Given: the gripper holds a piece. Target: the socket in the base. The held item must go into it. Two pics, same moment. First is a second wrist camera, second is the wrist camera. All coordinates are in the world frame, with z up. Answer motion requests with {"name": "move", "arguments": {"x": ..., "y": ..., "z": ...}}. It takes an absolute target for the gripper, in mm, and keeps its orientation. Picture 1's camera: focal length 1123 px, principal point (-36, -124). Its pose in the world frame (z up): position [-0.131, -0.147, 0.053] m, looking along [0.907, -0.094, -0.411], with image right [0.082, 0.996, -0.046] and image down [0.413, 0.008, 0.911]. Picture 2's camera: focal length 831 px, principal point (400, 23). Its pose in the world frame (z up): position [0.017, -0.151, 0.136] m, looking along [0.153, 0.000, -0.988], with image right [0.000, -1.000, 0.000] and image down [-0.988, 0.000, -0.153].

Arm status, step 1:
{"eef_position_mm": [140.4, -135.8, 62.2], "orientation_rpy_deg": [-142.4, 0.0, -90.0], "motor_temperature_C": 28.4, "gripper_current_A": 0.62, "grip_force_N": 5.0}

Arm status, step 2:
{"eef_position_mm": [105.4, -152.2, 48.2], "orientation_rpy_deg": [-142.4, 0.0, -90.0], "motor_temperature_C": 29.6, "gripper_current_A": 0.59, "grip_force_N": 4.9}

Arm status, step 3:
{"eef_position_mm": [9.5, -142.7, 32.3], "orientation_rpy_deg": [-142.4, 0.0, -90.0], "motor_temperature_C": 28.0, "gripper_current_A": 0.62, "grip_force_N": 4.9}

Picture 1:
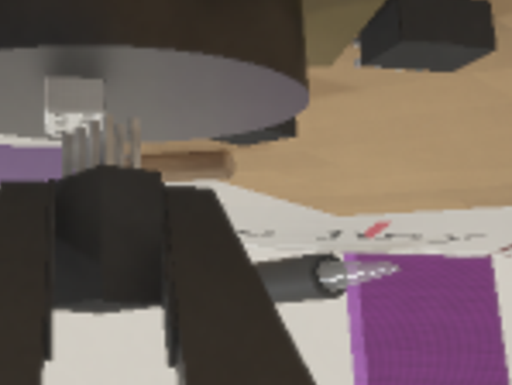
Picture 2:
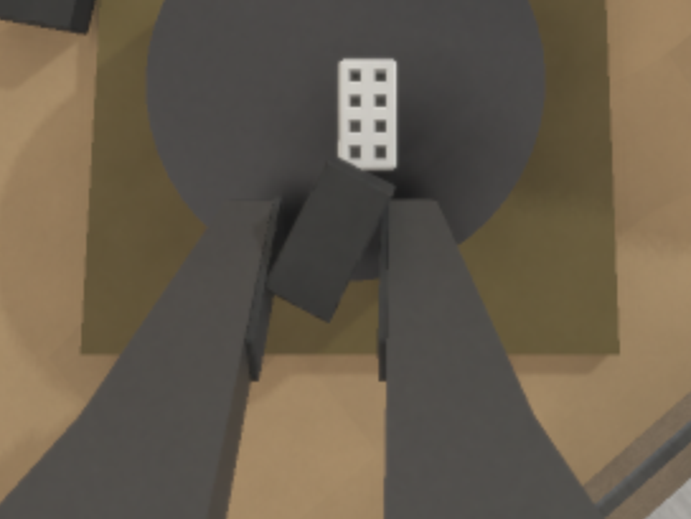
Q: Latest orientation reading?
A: [-142.4, 0.0, -90.0]
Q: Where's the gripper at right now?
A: [9.5, -142.7, 32.3]
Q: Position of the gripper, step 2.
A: [105.4, -152.2, 48.2]
